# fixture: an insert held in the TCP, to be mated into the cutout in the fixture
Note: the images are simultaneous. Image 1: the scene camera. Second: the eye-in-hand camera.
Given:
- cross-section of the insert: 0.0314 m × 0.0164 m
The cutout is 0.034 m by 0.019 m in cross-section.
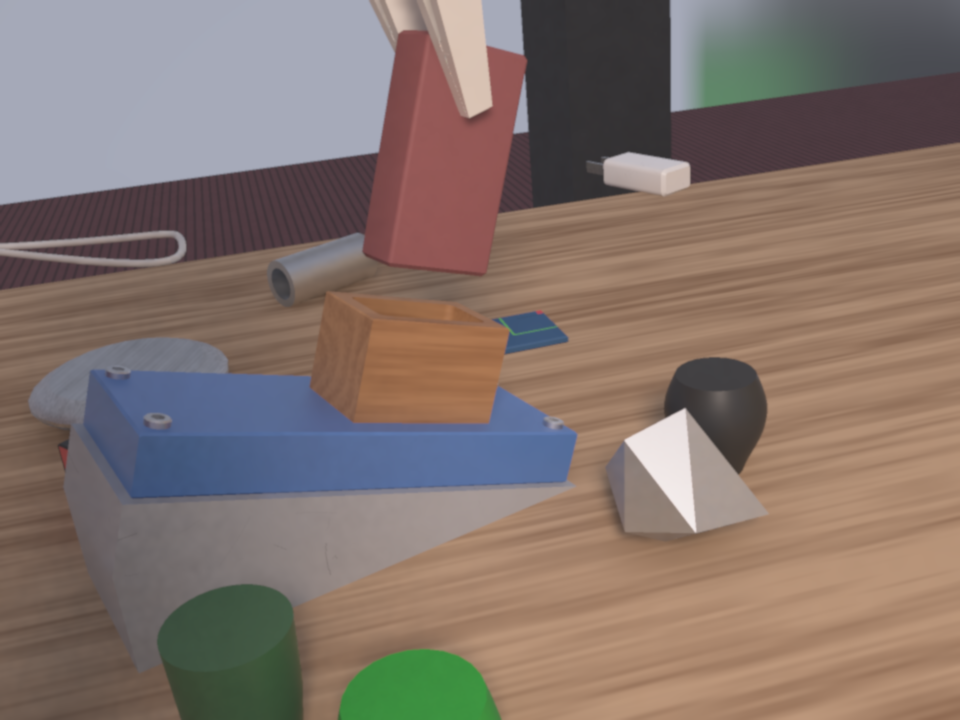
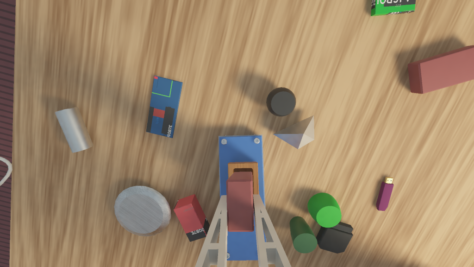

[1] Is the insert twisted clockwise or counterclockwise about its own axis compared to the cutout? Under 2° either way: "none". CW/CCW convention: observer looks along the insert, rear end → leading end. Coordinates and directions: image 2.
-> none
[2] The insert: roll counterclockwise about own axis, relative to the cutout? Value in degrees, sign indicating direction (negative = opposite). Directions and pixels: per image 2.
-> 0
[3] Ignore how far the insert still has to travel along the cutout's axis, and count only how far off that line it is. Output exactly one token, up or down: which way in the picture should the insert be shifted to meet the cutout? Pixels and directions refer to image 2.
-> up
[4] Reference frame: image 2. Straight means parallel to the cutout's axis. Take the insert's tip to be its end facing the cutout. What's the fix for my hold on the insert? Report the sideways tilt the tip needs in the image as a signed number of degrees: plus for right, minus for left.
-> -2°
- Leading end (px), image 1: (424, 266)
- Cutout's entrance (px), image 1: (418, 309)
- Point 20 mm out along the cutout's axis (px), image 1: (432, 239)
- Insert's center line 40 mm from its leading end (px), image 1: (450, 118)
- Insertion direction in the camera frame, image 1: [-0.21, 0.95, 0.23]
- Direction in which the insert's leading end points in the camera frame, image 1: [-0.19, 0.96, 0.20]
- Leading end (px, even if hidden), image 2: (243, 189)
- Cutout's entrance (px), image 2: (243, 186)
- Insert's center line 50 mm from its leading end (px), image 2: (240, 202)
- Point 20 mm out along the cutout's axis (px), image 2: (243, 190)
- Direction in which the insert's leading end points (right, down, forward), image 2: [0.09, 0.09, 0.99]
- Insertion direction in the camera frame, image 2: [0.05, 0.09, 0.99]
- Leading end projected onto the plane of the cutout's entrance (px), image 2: (243, 187)
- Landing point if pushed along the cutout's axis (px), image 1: (415, 309)
